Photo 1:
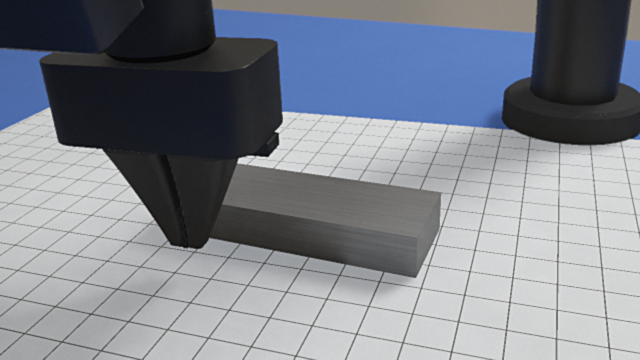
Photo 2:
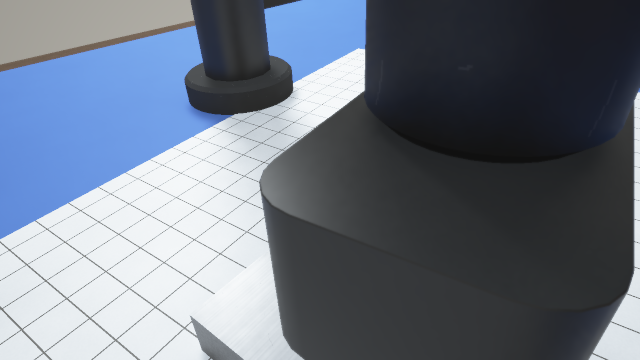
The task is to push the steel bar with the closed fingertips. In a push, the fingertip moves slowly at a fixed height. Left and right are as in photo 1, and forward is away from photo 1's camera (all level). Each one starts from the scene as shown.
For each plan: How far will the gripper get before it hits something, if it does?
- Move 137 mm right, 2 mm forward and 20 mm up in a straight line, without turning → All the way
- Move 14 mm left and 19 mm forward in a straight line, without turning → All the way
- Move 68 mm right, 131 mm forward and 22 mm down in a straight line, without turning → About 22 mm
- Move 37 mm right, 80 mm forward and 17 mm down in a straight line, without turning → About 22 mm
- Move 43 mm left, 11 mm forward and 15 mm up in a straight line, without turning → All the way
